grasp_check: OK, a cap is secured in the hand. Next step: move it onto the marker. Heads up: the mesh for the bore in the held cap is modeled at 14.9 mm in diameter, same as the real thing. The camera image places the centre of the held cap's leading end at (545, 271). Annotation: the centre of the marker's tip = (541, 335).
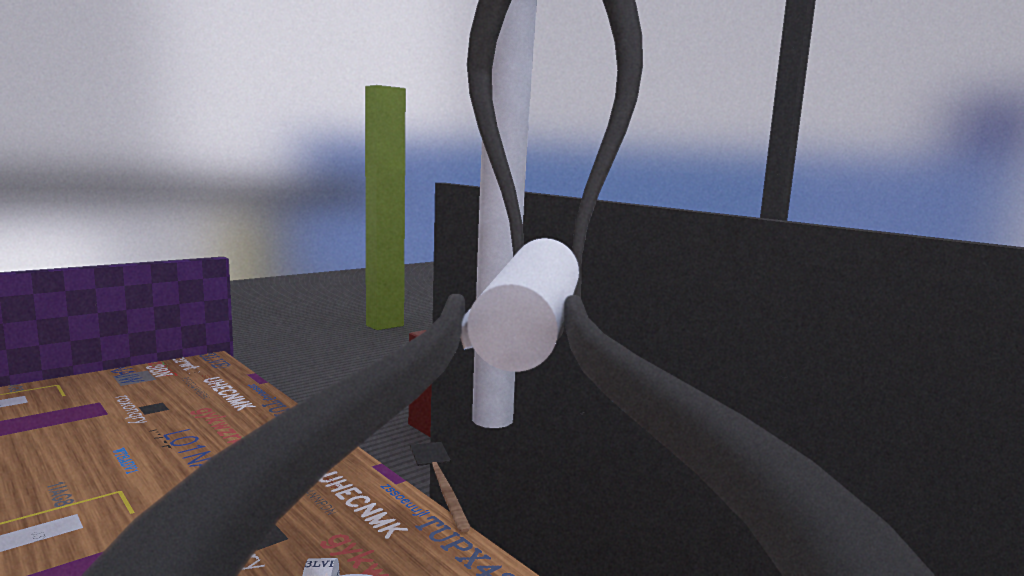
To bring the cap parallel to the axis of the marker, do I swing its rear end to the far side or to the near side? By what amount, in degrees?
1° to the near side
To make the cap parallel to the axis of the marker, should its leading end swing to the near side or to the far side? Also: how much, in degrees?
1° to the far side
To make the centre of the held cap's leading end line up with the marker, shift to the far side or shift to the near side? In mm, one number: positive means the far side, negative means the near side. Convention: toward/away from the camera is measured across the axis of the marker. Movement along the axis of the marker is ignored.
+20
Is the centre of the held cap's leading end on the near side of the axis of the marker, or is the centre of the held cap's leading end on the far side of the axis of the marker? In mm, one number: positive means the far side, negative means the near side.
-20
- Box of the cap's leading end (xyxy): [512, 238, 578, 303]
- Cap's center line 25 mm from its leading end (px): (532, 294)
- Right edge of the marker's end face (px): (549, 336)
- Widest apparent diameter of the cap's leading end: 67 px
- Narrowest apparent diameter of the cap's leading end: 64 px
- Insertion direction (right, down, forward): [0.08, -0.24, 0.97]
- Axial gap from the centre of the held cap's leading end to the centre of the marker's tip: 5 mm
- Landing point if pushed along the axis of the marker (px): (546, 267)
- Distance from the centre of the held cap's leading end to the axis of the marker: 20 mm
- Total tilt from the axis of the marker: 5°
